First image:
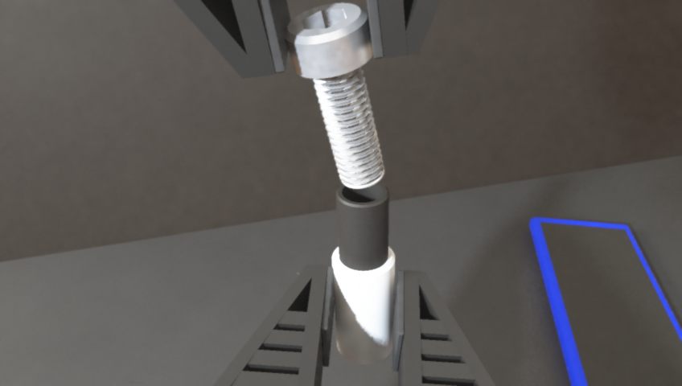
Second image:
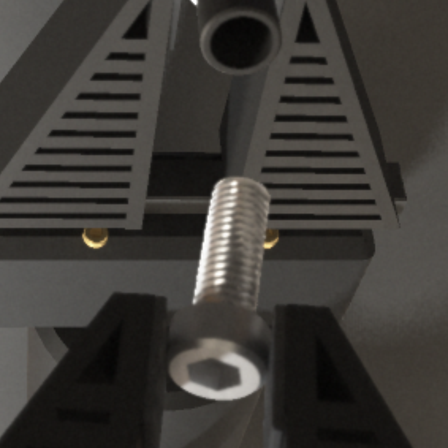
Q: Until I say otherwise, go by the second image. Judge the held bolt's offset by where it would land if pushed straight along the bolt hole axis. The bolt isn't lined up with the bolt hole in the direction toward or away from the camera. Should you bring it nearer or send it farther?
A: Nearer

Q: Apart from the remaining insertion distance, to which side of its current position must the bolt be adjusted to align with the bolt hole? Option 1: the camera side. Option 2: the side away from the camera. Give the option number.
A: 1

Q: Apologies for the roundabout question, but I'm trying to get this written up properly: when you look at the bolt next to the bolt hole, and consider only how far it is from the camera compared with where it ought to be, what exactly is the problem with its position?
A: It's too far from the camera

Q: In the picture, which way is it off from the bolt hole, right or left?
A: left

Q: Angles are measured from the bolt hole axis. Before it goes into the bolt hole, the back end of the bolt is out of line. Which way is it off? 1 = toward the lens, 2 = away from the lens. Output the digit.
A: 2

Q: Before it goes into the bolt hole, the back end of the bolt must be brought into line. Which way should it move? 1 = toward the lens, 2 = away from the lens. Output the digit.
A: 1

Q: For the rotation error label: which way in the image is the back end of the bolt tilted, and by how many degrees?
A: Left, 12°

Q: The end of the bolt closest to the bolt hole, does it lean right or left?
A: It leans right.

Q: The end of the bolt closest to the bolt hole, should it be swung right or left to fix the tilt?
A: It should be swung left.
